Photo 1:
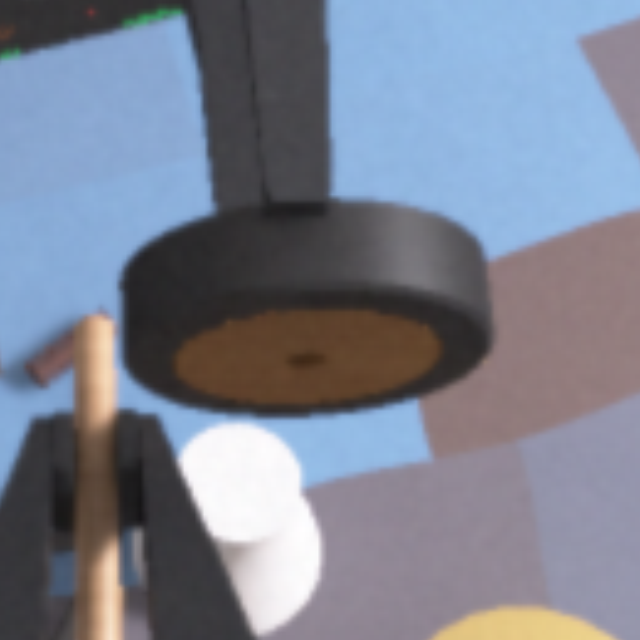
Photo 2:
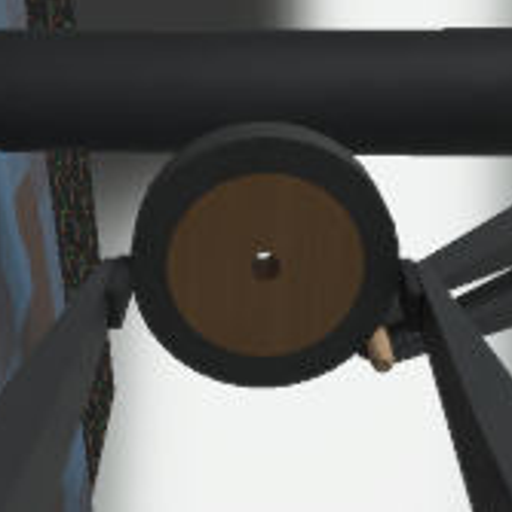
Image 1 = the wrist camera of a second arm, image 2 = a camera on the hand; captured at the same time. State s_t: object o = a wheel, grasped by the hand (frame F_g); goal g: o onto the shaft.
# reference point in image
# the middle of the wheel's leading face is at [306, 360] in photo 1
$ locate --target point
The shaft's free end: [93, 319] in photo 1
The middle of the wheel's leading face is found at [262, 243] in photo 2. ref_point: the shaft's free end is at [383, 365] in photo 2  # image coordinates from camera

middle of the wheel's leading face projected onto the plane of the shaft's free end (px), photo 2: [261, 235]
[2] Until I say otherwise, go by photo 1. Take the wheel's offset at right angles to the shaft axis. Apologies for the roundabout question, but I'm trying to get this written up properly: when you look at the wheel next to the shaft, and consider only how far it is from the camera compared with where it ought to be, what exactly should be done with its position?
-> Move it closer to the camera
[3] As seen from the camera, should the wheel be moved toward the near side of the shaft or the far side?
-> near
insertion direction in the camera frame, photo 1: [0.00, 0.90, -0.43]
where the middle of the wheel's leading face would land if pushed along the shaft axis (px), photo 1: [308, 393]
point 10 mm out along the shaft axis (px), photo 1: [92, 237]
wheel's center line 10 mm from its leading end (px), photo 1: [301, 285]
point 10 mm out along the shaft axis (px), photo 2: [390, 391]
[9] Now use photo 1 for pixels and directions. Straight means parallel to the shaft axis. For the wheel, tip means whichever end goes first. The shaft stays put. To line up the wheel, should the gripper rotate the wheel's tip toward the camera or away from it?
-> Rotate the tip 2° toward the camera.
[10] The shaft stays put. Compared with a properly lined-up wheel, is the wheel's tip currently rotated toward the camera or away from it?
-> The tip is rotated 2° away from the camera.
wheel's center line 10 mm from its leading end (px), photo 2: [265, 265]
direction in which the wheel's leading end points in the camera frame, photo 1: [0.01, 0.92, -0.39]
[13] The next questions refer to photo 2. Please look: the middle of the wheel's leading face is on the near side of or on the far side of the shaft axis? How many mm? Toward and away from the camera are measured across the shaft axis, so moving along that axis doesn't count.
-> 29.6 mm to the near side
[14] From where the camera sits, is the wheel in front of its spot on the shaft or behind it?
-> in front
